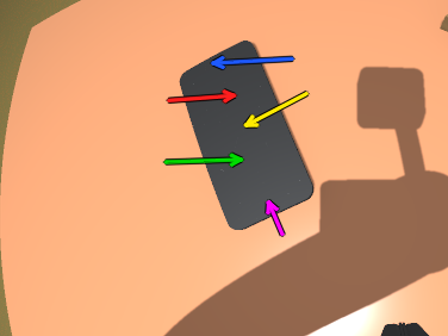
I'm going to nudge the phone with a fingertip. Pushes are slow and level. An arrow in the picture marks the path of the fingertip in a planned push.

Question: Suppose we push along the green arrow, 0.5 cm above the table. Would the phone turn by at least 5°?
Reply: Yes

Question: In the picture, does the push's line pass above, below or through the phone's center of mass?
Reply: Below it

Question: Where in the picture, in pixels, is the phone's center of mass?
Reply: (239, 129)

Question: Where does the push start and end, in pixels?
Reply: From (166, 162) to (240, 159)
